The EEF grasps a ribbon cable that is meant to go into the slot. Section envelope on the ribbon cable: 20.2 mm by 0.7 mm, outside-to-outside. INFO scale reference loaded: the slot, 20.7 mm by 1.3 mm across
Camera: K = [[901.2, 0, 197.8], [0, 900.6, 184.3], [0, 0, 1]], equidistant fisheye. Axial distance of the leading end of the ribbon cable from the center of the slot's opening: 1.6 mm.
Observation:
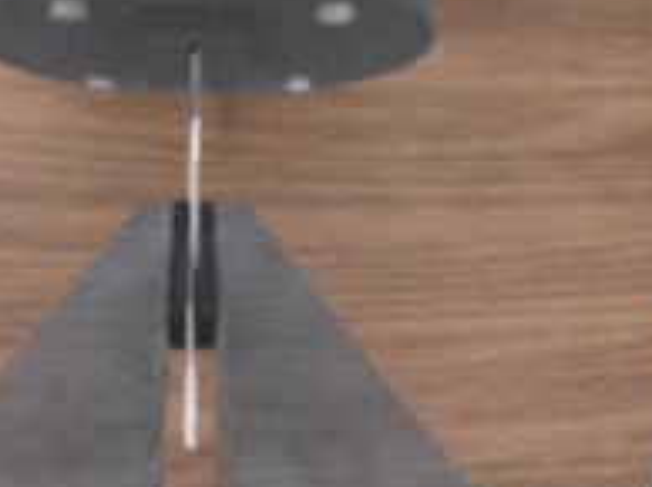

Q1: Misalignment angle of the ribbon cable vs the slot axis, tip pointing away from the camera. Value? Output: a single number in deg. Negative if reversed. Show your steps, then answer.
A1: If it were straight, the ribbon cable would be seen about 77° from end-on
It's seen about 69° from end-on
Its tail end leans 77 - 69 = 8° toward the camera, so its tip points away from the camera
Answer: 8
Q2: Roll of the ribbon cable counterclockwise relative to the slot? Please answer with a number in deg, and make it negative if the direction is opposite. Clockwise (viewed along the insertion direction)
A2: -2
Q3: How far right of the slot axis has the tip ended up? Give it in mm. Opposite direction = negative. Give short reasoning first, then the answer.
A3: Tip at (194, 75), slot at (194, 64)
Gap along the axis ≈ 1.6 mm
Pushed straight in, it lands at (195, 64)
Its miss has a component of 0.5 px right
Scale that way ≈ 6.8 px/mm
Offset = 0.5 / 6.8 = 0.1 mm
Answer: 0.1
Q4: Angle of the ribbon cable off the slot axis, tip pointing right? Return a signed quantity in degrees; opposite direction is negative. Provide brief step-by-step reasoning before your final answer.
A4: Tip at (194, 75)
50 mm back along its center line: (190, 423)
If it were straight, that would be at (189, 419)
The difference has a component of 0.5 px right
At about 7.17 px/mm, that's 0.5 / 7.17 = 0.1 mm
Its tail end leans asin(0.1 / 50) = 0° that way
Answer: 0
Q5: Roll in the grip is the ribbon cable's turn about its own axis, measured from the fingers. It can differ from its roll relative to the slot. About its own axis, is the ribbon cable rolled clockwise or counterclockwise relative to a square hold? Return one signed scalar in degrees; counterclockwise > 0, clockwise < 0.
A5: -2
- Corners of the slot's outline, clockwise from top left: (189, 46), (199, 46), (198, 80), (190, 80)
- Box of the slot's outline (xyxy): [189, 46, 199, 80]
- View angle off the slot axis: 76 degrees
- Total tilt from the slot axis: 8 degrees
